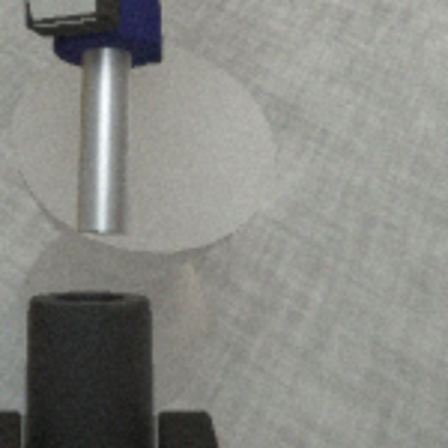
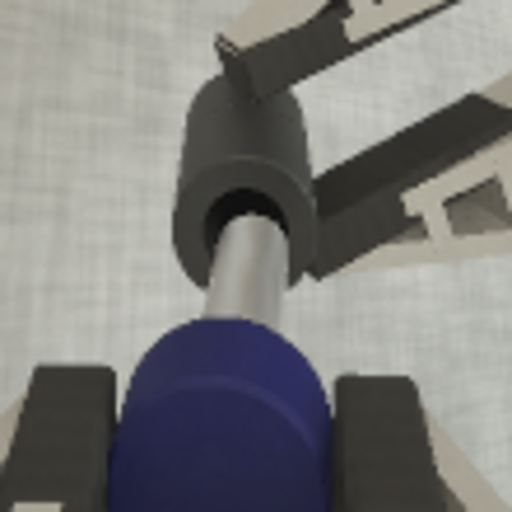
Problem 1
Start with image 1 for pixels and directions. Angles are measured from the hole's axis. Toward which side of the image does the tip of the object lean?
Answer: Left
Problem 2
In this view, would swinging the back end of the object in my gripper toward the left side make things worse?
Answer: No
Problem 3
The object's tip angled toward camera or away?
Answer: toward
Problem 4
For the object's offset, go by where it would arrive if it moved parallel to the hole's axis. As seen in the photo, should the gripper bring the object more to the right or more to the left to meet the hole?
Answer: It should bring it more to the left.
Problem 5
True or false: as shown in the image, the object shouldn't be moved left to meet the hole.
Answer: False
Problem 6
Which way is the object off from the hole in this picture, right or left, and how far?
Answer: Right, 1.8 mm
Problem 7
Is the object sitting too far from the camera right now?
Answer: No
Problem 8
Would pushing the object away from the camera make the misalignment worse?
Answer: No
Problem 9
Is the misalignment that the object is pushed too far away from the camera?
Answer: No
